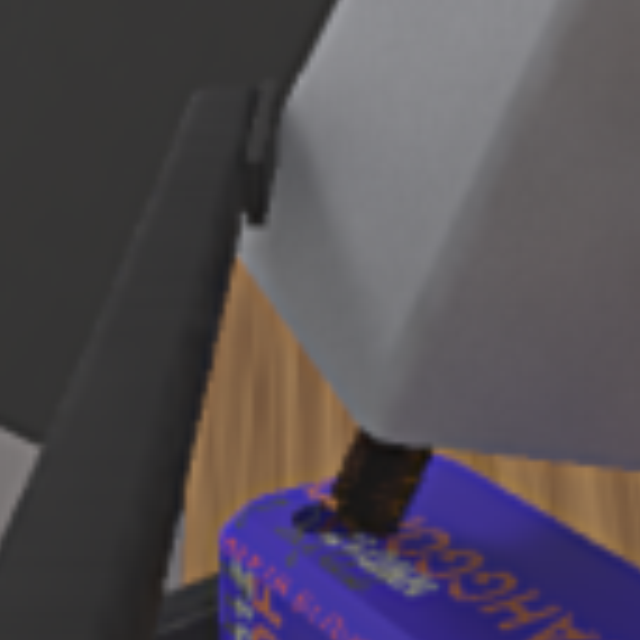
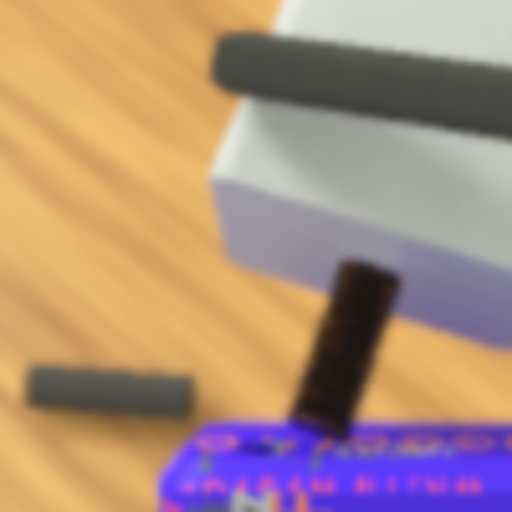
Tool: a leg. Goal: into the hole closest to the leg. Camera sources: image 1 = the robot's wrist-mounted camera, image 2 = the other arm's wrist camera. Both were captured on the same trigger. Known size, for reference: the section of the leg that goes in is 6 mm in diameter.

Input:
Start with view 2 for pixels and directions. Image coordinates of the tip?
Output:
(317, 431)
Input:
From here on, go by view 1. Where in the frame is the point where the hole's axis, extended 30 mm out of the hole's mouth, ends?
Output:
(325, 117)
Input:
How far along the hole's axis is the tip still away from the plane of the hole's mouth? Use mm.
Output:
1.3 mm
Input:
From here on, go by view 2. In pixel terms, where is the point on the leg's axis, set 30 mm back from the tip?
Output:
(431, 99)
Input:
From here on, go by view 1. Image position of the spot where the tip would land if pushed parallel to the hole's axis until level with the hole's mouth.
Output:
(363, 531)
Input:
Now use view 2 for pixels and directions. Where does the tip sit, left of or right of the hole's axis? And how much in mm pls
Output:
right, 3.4 mm
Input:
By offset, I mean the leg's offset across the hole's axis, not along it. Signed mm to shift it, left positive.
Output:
3.4 mm
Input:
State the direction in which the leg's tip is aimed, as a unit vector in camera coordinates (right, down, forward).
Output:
[-0.31, 0.91, -0.28]
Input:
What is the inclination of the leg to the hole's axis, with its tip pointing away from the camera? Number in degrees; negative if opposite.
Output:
-18
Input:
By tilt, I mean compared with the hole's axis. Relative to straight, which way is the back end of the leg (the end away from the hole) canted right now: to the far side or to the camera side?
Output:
Far side
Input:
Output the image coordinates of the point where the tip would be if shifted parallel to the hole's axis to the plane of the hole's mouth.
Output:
(317, 447)
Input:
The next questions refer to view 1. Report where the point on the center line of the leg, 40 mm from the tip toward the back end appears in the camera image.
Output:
(584, 27)
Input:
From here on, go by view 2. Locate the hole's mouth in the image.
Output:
(275, 447)
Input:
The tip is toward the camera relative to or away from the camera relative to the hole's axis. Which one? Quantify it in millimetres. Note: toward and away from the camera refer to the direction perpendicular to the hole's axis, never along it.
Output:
0.0 mm
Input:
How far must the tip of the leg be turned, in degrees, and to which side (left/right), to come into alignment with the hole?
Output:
19 degrees, right
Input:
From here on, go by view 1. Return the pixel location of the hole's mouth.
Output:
(337, 517)
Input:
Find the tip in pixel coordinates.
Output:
(362, 514)
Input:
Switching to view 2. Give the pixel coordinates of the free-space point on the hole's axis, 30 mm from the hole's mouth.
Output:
(274, 73)
